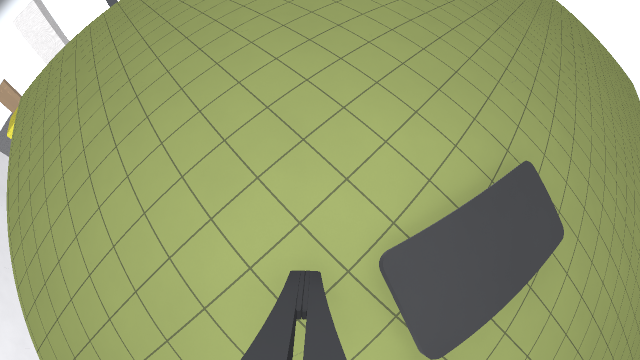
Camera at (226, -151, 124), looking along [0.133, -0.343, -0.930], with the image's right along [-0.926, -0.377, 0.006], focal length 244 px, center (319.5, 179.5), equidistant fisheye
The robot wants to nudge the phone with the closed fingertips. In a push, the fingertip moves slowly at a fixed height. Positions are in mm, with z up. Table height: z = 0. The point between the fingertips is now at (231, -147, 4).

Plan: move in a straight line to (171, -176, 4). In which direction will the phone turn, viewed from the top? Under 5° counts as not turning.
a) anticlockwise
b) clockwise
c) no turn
c

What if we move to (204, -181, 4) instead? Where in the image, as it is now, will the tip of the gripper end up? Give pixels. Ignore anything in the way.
(380, 231)

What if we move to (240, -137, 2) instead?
(280, 285)

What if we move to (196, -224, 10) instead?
(418, 161)

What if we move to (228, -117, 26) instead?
(279, 343)

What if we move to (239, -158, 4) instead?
(299, 248)

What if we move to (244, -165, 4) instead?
(295, 232)

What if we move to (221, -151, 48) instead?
(331, 277)
